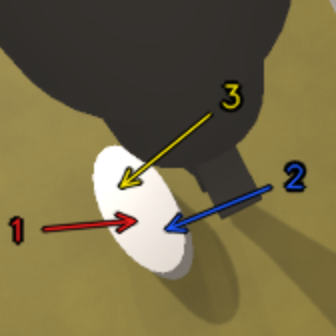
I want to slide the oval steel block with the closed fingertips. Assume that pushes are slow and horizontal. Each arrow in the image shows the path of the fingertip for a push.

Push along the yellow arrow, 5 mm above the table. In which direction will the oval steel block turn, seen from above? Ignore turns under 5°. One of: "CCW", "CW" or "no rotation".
CCW
